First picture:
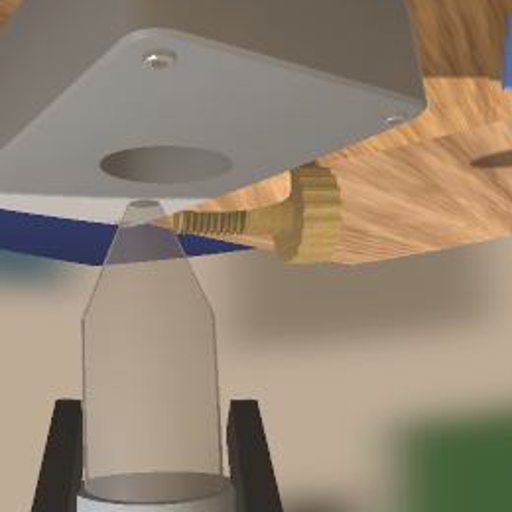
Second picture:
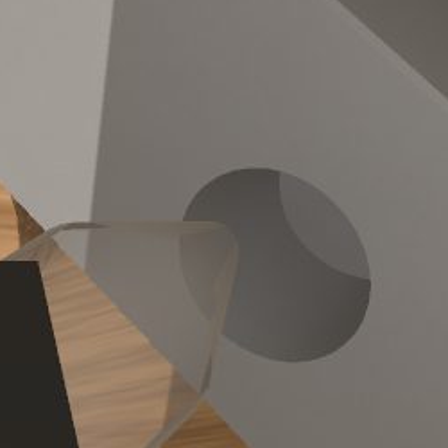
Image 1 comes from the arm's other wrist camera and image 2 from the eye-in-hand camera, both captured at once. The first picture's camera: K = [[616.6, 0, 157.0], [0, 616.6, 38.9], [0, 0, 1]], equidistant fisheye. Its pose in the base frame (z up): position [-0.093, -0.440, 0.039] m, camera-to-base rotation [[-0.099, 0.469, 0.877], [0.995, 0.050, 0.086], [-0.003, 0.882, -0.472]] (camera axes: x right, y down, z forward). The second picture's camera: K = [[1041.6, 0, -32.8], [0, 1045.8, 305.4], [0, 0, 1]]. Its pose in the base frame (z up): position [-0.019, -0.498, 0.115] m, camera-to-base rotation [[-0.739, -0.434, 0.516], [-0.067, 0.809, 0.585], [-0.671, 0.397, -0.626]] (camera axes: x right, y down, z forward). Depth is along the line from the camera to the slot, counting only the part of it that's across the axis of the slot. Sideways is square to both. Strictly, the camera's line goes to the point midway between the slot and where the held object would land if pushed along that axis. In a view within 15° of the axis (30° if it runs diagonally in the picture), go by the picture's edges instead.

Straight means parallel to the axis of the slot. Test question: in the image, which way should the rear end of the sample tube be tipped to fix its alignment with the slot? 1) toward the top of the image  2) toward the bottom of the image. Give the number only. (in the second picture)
1

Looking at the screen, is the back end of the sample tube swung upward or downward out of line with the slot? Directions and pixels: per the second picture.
downward

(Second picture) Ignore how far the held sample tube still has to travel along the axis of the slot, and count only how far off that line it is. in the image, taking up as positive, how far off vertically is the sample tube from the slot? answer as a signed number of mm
+6.1 mm

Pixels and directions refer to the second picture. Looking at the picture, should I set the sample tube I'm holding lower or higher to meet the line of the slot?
lower
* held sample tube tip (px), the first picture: (144, 203)
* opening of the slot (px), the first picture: (166, 166)
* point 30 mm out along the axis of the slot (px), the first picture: (166, 320)
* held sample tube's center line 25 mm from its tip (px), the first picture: (148, 328)
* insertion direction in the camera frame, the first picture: [0.00, -0.88, 0.47]
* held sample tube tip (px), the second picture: (215, 245)
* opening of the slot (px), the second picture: (268, 267)
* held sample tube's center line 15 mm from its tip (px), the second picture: (148, 298)
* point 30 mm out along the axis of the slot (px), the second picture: (132, 372)
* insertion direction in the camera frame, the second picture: [0.67, -0.40, 0.63]
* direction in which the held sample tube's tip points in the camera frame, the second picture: [0.66, -0.44, 0.61]
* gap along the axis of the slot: 6.5 mm
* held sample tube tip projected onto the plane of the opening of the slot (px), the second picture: (242, 226)
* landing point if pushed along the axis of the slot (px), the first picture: (144, 172)
